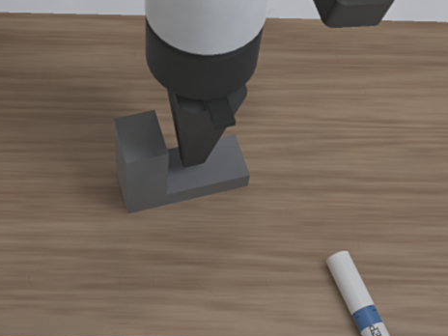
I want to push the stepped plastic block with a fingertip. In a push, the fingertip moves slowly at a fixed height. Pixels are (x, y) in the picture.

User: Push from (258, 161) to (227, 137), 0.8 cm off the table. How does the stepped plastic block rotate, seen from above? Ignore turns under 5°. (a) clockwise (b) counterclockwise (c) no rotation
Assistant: b
